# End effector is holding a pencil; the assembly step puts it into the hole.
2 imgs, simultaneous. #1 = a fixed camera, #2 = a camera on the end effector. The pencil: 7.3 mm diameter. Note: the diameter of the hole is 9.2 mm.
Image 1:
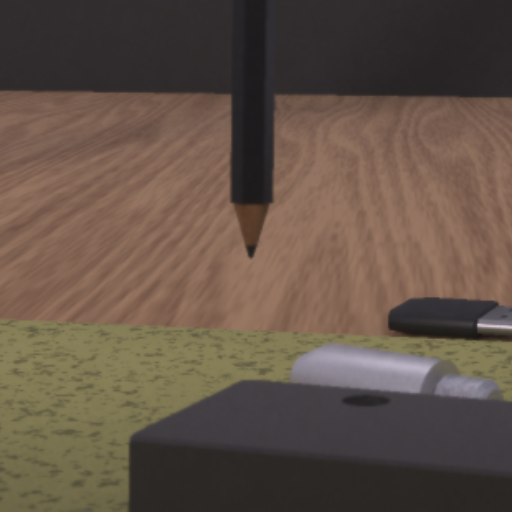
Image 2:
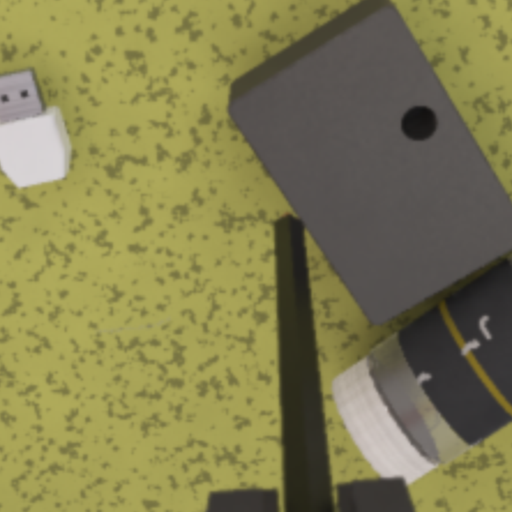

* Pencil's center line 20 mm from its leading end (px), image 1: (252, 140)
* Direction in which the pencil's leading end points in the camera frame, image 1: [-0.02, 1.00, 0.02]
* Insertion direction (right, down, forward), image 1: [-0.02, 1.00, 0.02]
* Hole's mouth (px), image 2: (419, 123)
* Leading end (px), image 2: (287, 213)
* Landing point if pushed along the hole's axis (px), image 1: (248, 440)
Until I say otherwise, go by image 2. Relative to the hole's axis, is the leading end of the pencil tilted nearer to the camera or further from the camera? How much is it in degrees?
0.0 degrees
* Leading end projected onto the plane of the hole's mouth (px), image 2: (284, 167)
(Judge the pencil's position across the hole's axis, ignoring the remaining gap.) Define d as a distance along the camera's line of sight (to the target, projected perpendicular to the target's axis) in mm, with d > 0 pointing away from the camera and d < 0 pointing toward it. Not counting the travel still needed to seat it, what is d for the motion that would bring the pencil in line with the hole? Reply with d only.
-1.4
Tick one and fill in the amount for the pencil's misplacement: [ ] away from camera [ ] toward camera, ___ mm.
Away from camera, 1.4 mm
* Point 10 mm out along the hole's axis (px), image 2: (425, 135)
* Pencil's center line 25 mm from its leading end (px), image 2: (290, 259)
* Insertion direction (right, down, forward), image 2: [-0.04, -0.32, 0.95]
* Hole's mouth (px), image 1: (366, 400)
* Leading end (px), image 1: (250, 257)
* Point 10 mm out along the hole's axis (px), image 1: (366, 347)
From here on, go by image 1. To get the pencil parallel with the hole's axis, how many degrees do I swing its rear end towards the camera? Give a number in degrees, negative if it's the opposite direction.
0.0
